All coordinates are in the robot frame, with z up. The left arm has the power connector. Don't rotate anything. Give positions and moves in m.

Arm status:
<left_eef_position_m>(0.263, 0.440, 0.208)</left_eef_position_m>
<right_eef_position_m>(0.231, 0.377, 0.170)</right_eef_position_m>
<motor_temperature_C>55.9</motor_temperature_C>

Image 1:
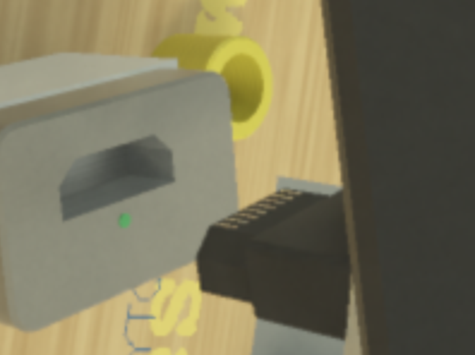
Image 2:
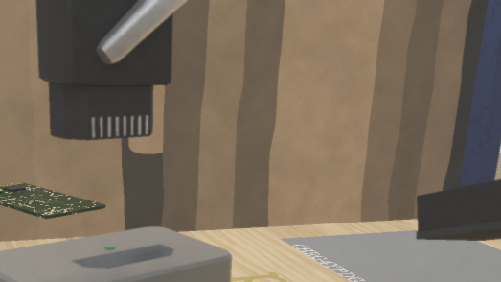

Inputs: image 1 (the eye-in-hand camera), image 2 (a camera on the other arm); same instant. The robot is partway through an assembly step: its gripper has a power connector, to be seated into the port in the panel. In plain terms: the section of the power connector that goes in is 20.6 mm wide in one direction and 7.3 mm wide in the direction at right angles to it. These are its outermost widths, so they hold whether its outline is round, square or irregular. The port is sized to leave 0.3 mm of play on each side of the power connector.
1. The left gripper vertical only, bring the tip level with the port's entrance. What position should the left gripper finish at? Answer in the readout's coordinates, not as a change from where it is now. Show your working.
Now at (0.263, 0.440, 0.208)
Move by (0.000, 0.000, -0.023)
x: 0.263 + 0.000 = 0.263
y: 0.440 + 0.000 = 0.440
z: 0.208 - 0.023 = 0.185
Answer: (0.263, 0.440, 0.185)
